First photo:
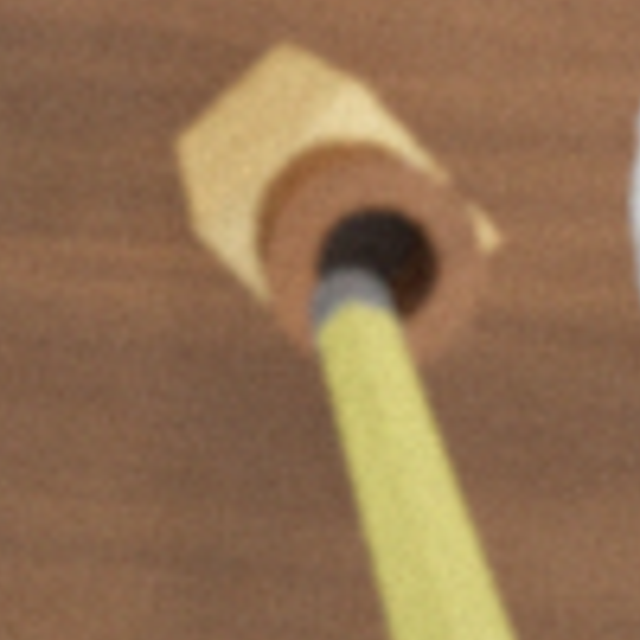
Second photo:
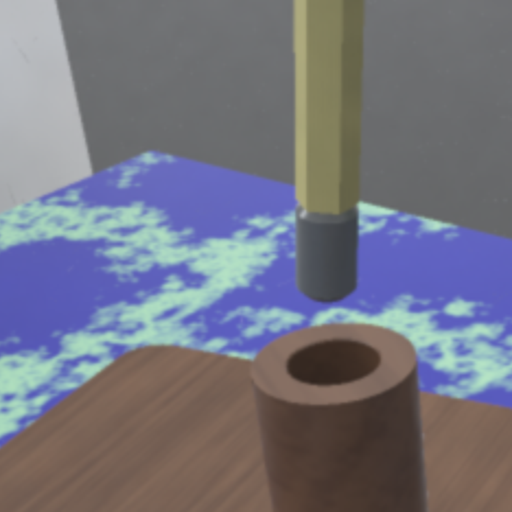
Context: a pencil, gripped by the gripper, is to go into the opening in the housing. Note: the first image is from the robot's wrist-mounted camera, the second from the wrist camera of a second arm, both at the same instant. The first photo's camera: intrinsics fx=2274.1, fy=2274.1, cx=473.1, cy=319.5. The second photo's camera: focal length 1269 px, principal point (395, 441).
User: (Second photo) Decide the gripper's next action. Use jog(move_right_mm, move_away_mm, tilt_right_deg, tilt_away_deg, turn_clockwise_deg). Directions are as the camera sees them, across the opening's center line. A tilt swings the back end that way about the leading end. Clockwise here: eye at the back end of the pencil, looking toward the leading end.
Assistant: jog(-0.1, 4.2, -6, 3, 0)
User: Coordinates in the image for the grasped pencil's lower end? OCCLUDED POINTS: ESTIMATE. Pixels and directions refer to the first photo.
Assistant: (347, 306)
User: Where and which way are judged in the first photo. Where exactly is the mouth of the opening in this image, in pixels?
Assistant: (377, 268)
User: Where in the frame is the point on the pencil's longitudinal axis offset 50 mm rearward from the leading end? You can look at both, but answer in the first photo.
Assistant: (409, 506)
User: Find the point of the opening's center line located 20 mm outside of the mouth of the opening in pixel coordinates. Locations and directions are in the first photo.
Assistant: (401, 299)
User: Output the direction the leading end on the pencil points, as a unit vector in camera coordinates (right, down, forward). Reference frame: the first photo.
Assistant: [-0.14, -0.27, 0.95]
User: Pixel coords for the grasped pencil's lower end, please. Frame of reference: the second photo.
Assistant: (326, 292)
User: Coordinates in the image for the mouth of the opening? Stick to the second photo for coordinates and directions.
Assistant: (333, 361)
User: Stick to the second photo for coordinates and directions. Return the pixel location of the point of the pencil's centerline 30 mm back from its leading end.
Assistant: (329, 30)
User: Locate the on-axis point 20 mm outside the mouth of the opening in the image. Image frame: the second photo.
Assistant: (315, 207)
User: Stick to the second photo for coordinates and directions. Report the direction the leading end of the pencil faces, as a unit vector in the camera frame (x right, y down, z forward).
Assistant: [-0.04, 0.81, 0.58]
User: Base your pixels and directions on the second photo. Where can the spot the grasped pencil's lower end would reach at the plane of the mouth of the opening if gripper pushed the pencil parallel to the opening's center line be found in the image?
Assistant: (336, 377)
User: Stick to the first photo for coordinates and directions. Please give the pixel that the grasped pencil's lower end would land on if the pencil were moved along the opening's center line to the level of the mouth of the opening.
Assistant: (336, 288)
